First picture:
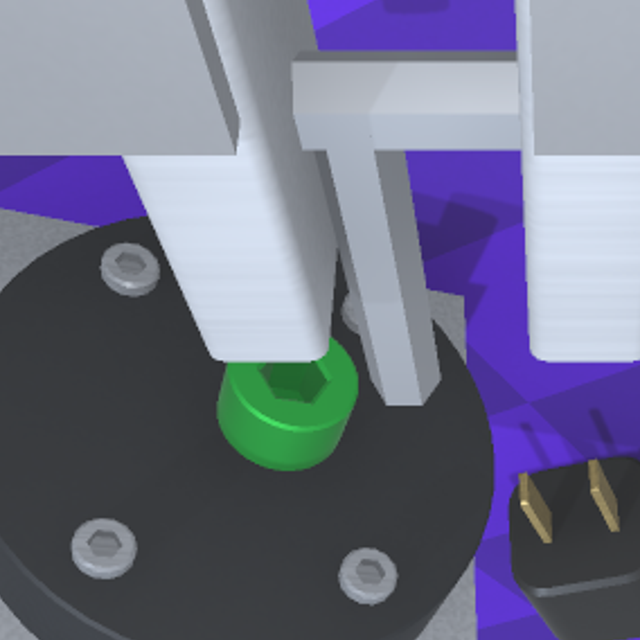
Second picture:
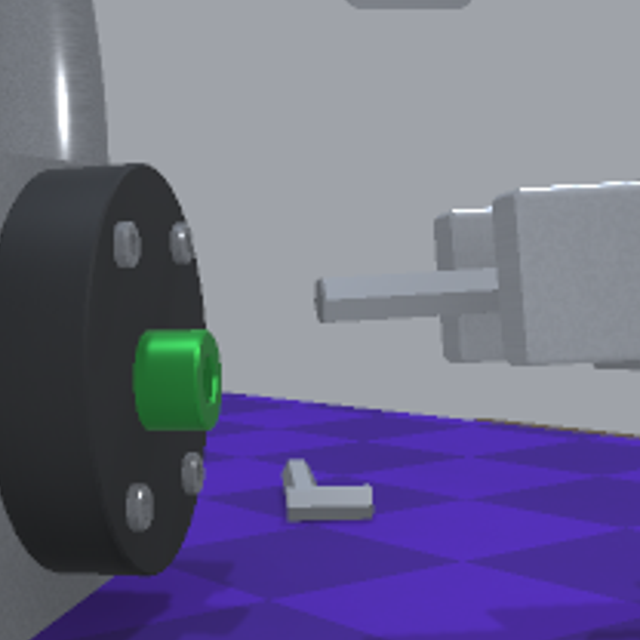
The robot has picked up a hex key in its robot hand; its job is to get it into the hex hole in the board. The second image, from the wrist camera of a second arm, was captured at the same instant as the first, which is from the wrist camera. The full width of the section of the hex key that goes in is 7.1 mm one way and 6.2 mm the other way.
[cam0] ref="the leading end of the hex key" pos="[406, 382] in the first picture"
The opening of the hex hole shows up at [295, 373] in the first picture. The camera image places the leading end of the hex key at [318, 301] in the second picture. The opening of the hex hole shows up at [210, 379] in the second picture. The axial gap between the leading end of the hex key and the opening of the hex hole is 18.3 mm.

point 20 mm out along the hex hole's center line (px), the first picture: [331, 265]
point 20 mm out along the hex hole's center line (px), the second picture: [344, 377]
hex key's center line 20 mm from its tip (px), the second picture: [461, 292]
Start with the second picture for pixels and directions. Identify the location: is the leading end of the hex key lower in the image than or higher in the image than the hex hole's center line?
higher
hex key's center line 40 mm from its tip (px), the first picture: [344, 77]
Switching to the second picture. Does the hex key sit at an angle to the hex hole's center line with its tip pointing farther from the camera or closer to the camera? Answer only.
closer
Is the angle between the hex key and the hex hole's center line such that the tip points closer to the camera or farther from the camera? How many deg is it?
closer, 21 deg
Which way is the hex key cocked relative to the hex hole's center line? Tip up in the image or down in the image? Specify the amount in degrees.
down, 2 deg
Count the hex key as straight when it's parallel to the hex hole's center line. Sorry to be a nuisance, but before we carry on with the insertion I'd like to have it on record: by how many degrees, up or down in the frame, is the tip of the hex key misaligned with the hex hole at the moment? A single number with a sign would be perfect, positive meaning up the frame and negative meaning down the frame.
-2°
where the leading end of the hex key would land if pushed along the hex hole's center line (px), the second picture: [191, 305]
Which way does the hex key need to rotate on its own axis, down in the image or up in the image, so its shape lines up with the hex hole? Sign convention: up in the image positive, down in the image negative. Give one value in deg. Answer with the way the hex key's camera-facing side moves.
-3
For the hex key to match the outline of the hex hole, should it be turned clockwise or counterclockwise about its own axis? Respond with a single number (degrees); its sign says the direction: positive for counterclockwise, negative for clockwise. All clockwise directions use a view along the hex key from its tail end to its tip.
3
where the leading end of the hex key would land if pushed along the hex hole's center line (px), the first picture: [365, 469]
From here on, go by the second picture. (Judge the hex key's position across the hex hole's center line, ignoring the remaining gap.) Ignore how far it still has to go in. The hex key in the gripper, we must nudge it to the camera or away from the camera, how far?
Away from the camera, 9.1 mm.
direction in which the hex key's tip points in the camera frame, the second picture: [-1.00, 0.06, -0.01]
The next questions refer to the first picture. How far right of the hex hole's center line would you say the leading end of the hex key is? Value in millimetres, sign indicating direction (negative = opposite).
11.3
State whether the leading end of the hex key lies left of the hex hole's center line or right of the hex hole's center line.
right
